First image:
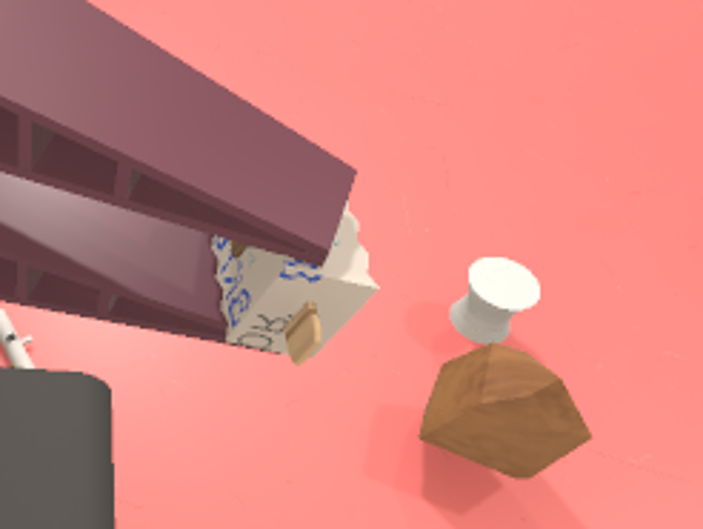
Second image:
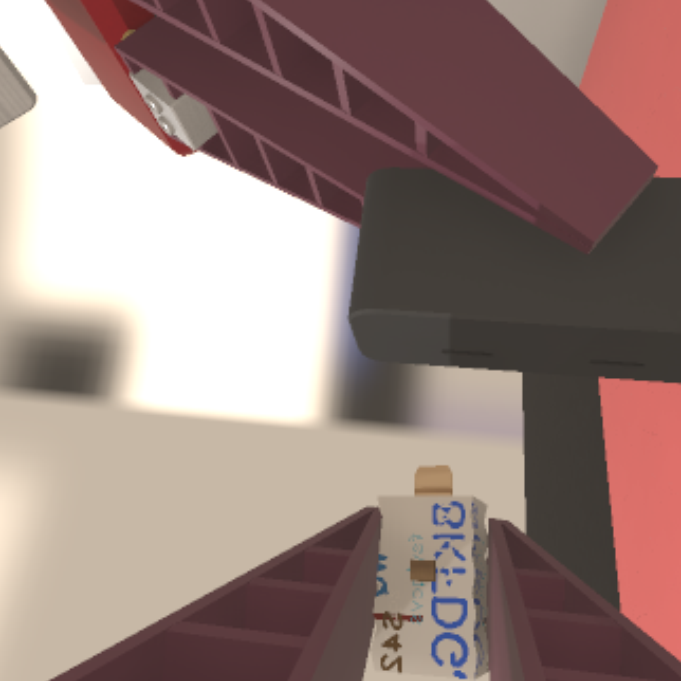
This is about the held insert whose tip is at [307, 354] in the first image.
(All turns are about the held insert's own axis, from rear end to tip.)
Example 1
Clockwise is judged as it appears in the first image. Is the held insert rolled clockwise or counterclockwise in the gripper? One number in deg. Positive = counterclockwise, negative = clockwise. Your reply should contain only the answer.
-14
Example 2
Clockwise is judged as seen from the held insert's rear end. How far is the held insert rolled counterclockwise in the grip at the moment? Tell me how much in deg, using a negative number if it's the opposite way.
+14
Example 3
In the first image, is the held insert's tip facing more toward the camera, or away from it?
toward
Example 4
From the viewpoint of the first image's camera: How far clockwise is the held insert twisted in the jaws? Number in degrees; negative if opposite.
+14
